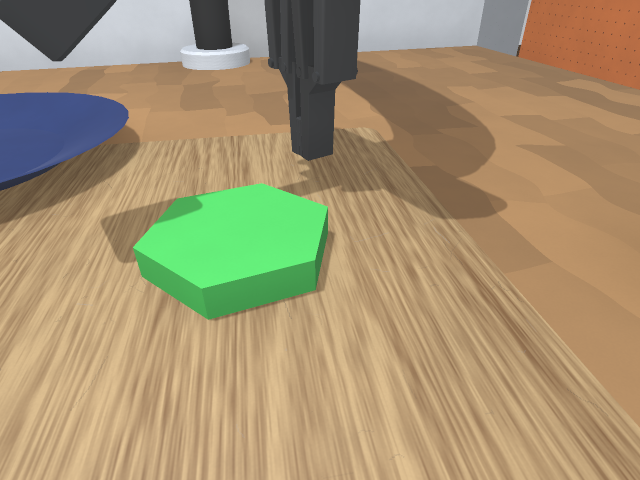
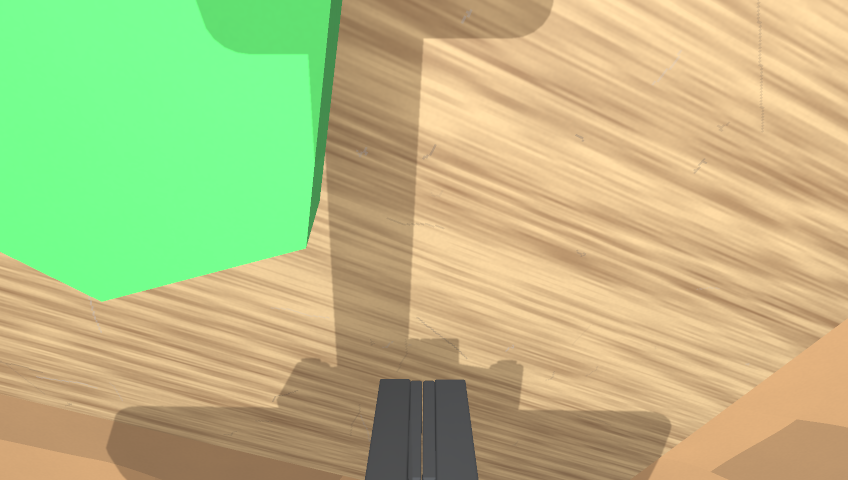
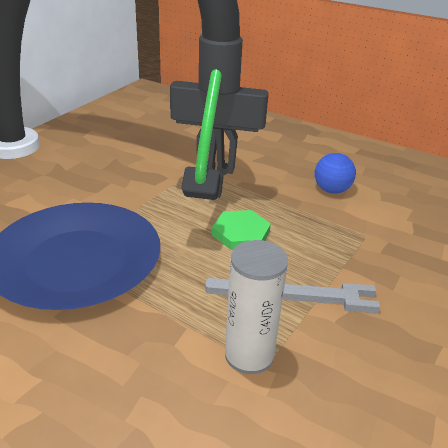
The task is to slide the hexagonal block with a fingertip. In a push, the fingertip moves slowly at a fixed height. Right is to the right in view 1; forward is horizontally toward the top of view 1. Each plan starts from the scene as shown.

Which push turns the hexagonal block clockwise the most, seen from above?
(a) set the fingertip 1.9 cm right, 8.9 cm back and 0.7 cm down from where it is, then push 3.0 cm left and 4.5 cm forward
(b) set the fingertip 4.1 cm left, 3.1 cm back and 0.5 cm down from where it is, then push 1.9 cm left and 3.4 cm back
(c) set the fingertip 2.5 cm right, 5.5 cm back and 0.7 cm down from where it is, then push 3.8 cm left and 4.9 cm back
(c)

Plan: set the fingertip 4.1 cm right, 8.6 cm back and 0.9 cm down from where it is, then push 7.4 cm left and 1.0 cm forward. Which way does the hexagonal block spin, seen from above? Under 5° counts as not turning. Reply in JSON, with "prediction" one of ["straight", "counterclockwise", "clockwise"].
{"prediction": "counterclockwise"}

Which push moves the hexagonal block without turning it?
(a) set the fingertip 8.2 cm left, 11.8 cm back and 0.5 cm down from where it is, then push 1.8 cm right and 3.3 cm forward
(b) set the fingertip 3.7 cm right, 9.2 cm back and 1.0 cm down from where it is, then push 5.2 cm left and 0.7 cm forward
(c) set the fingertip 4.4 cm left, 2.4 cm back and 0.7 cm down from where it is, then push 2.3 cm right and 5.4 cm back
(b)

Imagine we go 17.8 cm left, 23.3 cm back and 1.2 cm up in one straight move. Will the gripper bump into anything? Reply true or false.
true

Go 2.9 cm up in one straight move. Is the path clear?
Yes
